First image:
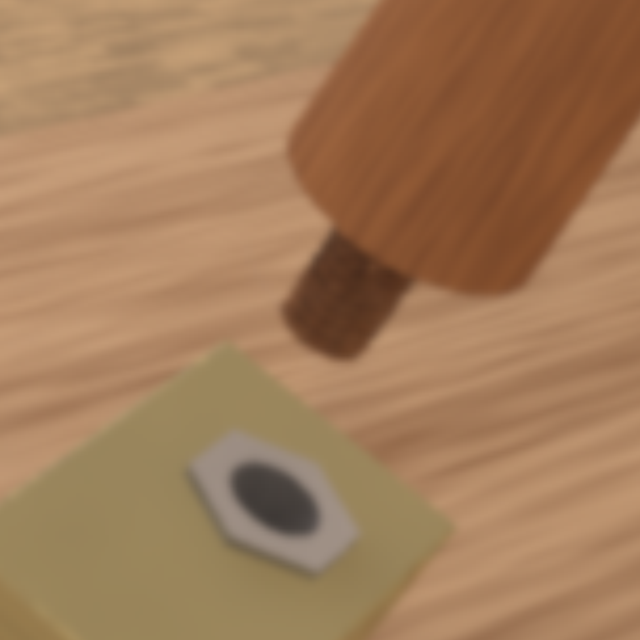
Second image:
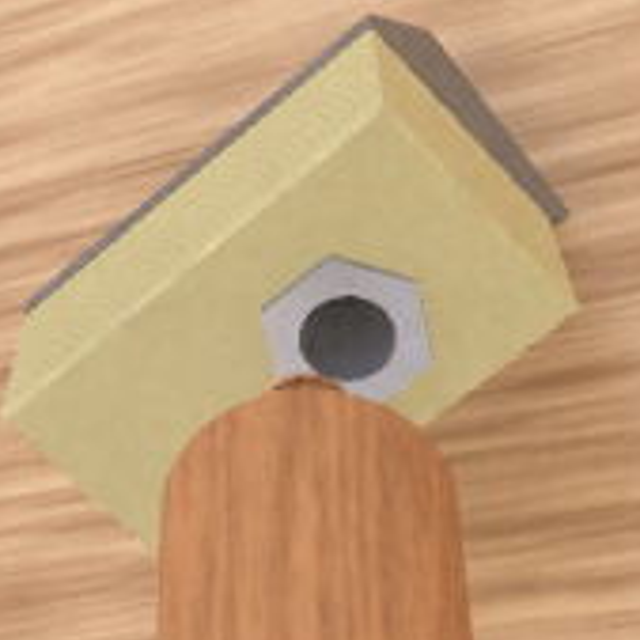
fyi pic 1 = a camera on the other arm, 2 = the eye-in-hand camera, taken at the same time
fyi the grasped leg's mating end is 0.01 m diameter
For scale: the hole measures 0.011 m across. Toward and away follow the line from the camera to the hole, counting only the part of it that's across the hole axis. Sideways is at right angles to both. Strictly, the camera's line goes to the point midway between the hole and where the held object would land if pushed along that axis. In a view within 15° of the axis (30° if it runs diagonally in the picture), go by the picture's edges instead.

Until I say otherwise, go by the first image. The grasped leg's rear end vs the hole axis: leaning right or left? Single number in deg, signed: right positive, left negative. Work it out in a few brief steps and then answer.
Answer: Tip at [321, 330]
30 mm back along its center line: [479, 102]
If it were straight, that would be at [479, 102]
The difference has a component of 0.0 px left
At about 10.78 px/mm, that's 0.0 / 10.78 = 0.0 mm
Its rear end leans asin(0.0 / 30) = 0° that way
Final answer: 0
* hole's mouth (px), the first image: [275, 499]
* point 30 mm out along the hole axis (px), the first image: [420, 296]
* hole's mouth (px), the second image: [347, 339]
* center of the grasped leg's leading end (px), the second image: [305, 413]
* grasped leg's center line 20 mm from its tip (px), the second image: [310, 532]
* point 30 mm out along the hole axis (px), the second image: [360, 494]
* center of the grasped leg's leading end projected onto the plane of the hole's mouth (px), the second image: [302, 312]
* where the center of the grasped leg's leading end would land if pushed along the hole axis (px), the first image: [226, 468]
